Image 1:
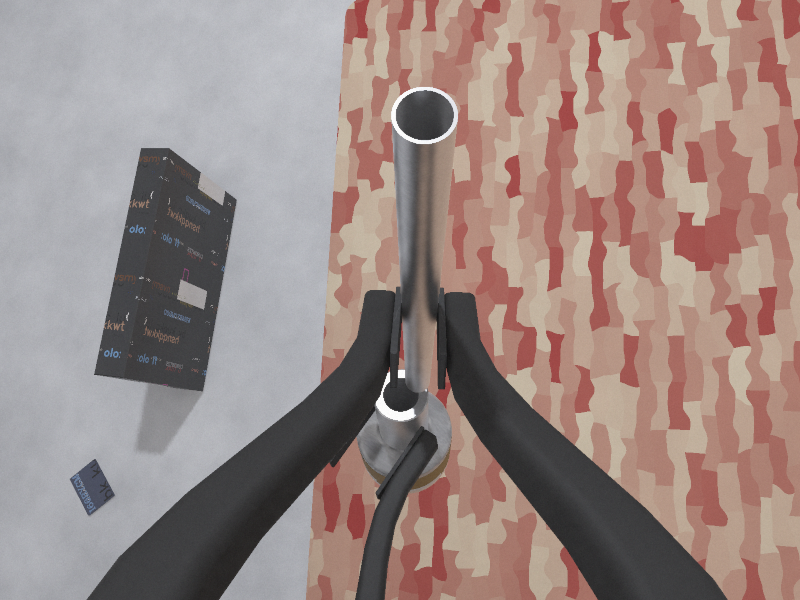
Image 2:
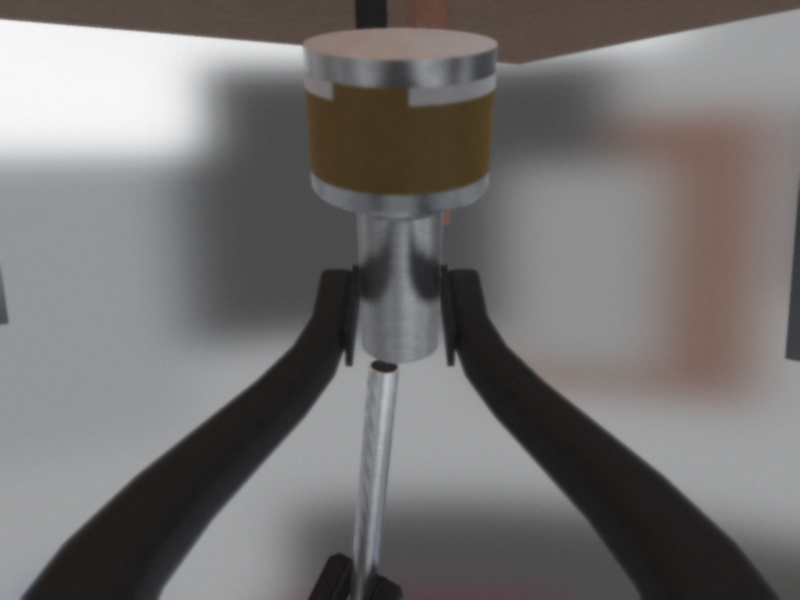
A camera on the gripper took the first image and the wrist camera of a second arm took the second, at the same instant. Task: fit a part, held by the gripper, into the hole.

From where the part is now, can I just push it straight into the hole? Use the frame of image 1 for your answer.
No. Swing the part's back end 8° away from the camera, pivoting on its tip. Move the part 0.5 cm left. Then guide it straight in.
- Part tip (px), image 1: [417, 380]
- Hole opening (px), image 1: [400, 394]
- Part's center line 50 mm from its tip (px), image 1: [418, 329]
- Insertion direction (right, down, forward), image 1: [0.03, 0.46, 0.89]
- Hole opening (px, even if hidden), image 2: [400, 342]
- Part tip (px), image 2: [384, 366]
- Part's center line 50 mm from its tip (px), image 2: [367, 542]
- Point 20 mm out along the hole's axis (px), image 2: [400, 417]
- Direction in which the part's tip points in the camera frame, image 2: [0.09, -0.92, -0.39]
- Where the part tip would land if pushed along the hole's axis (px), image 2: [383, 333]
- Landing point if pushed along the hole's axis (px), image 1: [417, 390]
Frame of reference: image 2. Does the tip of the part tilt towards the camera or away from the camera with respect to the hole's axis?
Away
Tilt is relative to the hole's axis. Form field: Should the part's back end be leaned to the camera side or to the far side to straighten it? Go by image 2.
The back end should be leaned 6° to the far side.
